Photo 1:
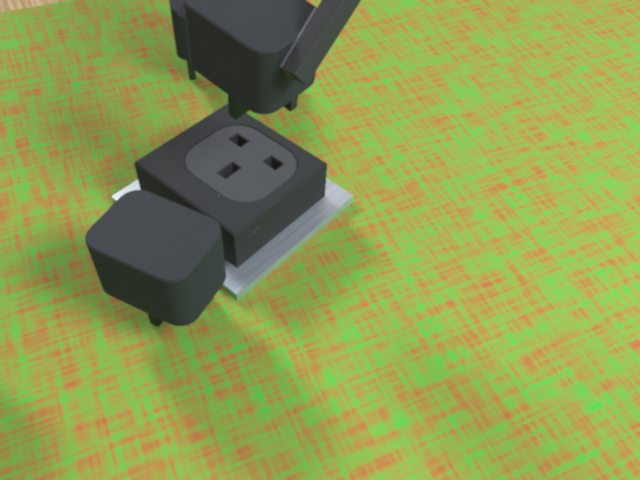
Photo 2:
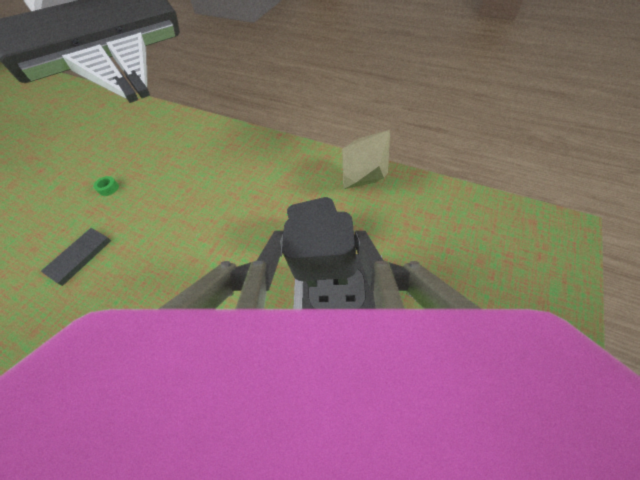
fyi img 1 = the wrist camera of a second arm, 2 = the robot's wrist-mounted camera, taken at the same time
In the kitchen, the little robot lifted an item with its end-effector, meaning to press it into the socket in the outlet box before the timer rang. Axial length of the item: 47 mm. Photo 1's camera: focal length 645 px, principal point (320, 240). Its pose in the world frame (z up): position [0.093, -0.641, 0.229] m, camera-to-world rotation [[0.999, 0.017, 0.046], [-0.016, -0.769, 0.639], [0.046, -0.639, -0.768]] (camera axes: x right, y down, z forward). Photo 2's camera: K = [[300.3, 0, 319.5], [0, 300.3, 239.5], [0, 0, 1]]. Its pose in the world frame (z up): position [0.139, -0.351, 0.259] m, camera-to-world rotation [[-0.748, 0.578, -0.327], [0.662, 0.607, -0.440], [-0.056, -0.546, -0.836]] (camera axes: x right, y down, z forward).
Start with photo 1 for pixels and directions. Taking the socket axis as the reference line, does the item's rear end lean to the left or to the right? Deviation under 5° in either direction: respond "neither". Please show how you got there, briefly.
Tip at (252, 103)
30 mm back along its center line: (252, 45)
If it were straight, that would be at (249, 39)
The difference has a component of 2.3 px to the right
At about 2.7 px/mm, that's 2.3 / 2.7 = 0.9 mm
Its rear end leans asin(0.9 / 30) = 2° that way, so its tip points to the left
=> neither
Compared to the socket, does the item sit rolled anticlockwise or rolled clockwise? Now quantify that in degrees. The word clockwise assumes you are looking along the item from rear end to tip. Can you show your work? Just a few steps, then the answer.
Across its tip, its midline runs from (228, 86) to (277, 122)
Matched to the socket, that would run from (228, 86) to (277, 122)
So it's rolled about 0°
=> 0°
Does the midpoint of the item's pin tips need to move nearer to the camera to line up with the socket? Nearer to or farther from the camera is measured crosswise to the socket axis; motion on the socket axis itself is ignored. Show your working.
Photo 1: tip at (252, 103), socket at (241, 161)
Photo 2: tip at (328, 272), socket at (336, 287)
Let g be the gap along the axis, d the offset away from photo 1's camera, and s the offset to the right in photo 1
s ≈ 6.2 mm
In photo 1 it looks 23.1 mm out along the axis: 0.73 g + 0.69 d - 0.01 s = 23.1
In photo 2 it looks 11.3 mm out along the axis: 0.41 g - 0.62 d - 0.67 s = 11.3
Solving: g = 34.0 mm, d = -2.4 mm
=> no
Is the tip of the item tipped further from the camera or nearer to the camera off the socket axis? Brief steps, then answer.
If it were straight, the item would be seen about 52° from end-on
It's seen about 45° from end-on
Its rear end leans 52 - 45 = 7° nearer to the camera, so its tip points further from the camera
=> further
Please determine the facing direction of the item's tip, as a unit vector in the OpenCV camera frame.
[-0.09, 0.55, 0.83]
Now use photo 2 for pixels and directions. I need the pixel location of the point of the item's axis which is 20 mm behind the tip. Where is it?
(324, 257)
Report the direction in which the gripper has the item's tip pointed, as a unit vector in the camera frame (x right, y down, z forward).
[0.16, 0.59, 0.79]
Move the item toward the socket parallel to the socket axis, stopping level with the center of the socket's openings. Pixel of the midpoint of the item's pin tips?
(329, 291)
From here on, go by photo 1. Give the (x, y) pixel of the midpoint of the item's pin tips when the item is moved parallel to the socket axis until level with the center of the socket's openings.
(255, 164)
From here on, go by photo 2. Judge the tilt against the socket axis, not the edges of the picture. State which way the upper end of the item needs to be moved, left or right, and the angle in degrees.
Right, 6 degrees
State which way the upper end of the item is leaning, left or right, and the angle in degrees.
Left, 6 degrees
